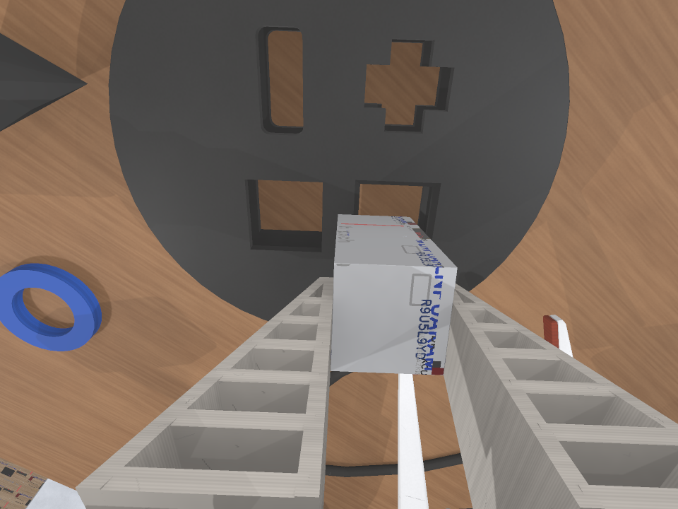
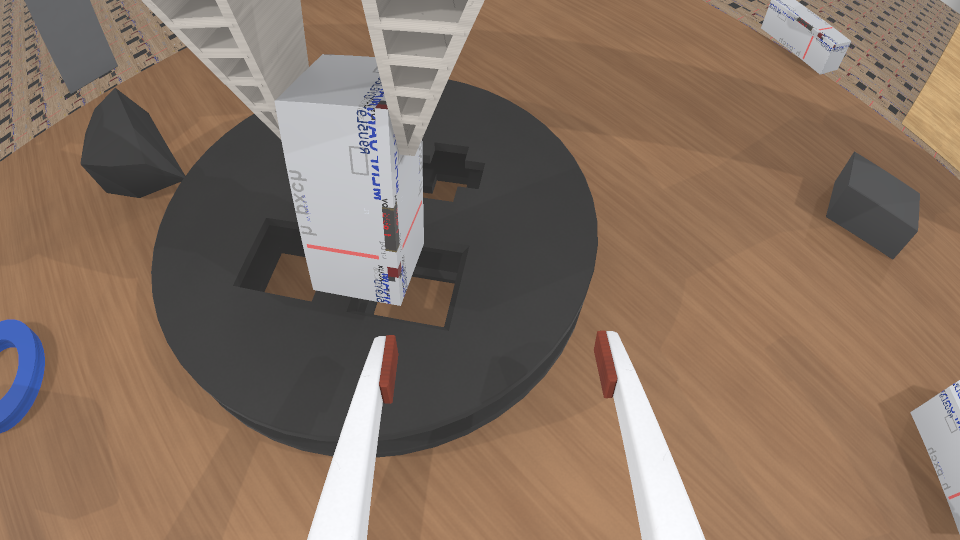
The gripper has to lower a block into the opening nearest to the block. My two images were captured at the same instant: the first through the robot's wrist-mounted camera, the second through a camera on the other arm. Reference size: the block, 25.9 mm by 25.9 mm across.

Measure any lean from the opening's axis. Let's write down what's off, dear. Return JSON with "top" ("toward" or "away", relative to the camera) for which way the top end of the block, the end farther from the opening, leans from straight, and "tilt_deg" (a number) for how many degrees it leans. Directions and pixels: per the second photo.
{"top": "away", "tilt_deg": 10}
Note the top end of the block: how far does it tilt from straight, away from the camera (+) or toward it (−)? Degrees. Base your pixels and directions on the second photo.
10°
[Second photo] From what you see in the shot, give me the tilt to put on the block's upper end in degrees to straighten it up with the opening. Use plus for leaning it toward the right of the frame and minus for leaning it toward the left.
-5°
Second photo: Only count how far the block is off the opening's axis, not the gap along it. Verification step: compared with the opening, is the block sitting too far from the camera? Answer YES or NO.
NO
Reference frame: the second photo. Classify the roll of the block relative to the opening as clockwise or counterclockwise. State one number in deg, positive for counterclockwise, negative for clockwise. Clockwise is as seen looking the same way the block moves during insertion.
0
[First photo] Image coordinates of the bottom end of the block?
(371, 250)
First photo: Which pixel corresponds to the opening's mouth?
(393, 221)
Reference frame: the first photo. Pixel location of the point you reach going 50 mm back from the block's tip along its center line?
(386, 304)
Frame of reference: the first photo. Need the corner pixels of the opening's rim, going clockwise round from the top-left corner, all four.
(360, 185), (434, 188), (424, 254), (356, 252)
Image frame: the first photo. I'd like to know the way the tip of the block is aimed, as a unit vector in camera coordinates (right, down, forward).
[0.01, -0.28, 0.96]
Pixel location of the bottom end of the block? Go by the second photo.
(370, 265)
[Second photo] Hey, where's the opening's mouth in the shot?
(409, 277)
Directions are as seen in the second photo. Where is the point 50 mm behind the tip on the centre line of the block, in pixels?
(354, 113)
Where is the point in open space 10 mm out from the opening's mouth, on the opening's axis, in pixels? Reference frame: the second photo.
(406, 259)
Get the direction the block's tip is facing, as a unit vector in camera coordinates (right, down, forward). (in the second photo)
[-0.05, 0.71, 0.71]
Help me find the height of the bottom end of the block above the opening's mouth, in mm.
13.1 mm
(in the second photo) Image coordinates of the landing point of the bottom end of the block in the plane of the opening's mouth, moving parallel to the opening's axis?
(376, 290)
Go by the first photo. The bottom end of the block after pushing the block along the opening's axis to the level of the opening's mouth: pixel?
(369, 235)
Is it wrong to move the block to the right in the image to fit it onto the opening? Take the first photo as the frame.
No
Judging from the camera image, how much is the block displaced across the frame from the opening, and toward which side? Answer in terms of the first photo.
10.5 mm toward the left
